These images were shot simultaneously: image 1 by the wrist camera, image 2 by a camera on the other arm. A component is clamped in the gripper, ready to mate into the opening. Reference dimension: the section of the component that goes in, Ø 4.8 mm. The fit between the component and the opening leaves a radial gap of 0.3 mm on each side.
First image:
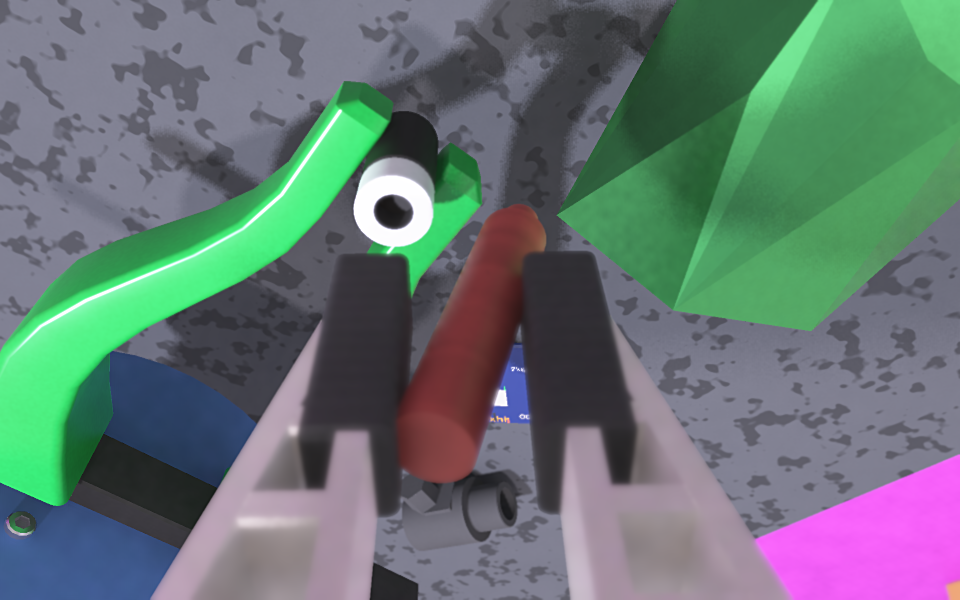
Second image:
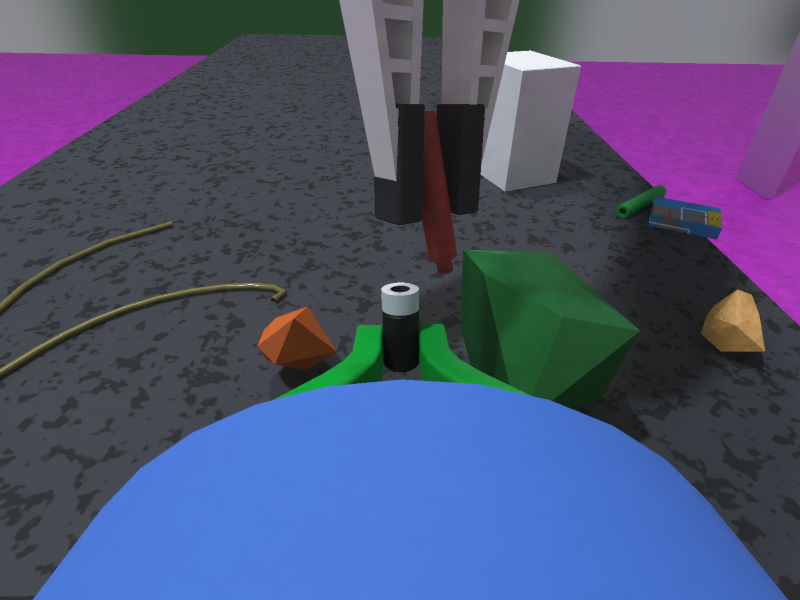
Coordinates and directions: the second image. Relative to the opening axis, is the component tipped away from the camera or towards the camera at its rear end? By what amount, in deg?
towards, 8°
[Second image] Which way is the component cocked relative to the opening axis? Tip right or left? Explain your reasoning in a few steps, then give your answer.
Tip at [445, 270]
30 mm back along its center line: [428, 170]
If it were straight, that would be at [447, 165]
The difference has a component of 19.4 px left
At about 3.73 px/mm, that's 19.4 / 3.73 = 5.2 mm
Its rear end leans asin(5.2 / 30) = 10° that way, so its tip points right
=> right
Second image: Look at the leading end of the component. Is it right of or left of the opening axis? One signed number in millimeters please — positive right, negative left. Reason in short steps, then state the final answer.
Tip at [445, 270], opening at [400, 288]
Gap along the axis ≈ 1.8 mm
Pushed straight in, it lands at [445, 276]
Its miss has a component of 45.3 px right
Scale that way ≈ 3.49 px/mm
Offset = 45.3 / 3.49 = 13.0 mm
=> +13.0
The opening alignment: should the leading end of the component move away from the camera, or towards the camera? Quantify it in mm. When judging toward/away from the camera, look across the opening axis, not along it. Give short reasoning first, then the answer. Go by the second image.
The second image: tip at [445, 270], opening at [400, 288]
The first image: tip at [520, 219], opening at [393, 212]
Let g be the gap along the axis, d the offset away from the second image's camera, and s the offset to the right in the second image
s ≈ 13.0 mm
In the second image it looks 5.1 mm out along the axis: 0.94 g + 0.34 d - 0.02 s = 5.1
In the first image it looks -1.9 mm out along the axis: 0.47 g - 0.77 d + 0.42 s = -1.9
Solving: g = 1.8 mm, d = 10.7 mm
=> towards, 10.7 mm
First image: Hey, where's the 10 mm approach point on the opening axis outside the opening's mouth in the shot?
[387, 250]
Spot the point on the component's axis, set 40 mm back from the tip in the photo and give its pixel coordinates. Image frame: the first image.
[443, 416]
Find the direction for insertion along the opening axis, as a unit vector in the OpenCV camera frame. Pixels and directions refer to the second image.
[0.02, 0.93, 0.37]
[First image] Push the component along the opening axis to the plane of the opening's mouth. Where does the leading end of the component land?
[519, 213]
